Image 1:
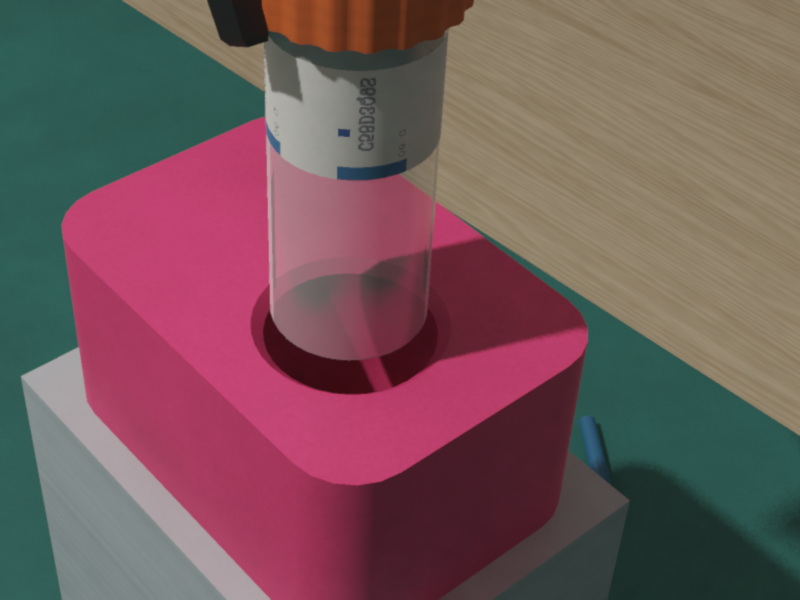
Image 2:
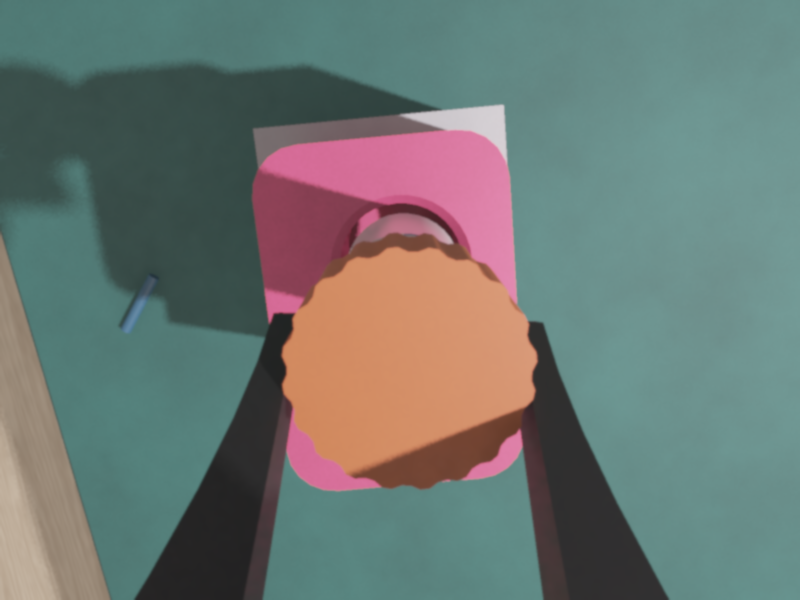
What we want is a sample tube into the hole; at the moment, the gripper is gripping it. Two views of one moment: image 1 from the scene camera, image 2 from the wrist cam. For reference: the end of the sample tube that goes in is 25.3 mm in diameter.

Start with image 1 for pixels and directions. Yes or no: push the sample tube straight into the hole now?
Yes. It's lined up and straight, so push it straight in.
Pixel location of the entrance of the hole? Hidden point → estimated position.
[350, 322]
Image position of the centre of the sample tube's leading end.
[348, 309]
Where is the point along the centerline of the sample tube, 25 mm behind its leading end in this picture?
[352, 187]
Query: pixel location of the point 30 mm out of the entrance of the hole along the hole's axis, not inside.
[355, 176]
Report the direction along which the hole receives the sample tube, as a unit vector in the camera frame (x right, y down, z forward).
[-0.04, 0.74, 0.68]
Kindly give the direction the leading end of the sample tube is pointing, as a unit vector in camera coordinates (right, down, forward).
[-0.04, 0.73, 0.68]
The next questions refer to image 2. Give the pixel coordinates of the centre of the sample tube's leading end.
[403, 269]
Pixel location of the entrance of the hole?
[401, 266]
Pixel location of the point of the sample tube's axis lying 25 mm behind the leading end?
[404, 292]
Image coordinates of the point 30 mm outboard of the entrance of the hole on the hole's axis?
[402, 293]
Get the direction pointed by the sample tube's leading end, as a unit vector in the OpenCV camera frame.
[-0.01, -0.22, 0.98]
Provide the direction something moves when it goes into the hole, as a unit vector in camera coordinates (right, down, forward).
[0.00, -0.22, 0.98]
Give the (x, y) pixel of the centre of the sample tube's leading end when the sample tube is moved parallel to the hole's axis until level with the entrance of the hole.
[403, 266]
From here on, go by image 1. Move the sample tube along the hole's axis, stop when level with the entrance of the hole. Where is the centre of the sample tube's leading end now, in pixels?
[348, 323]
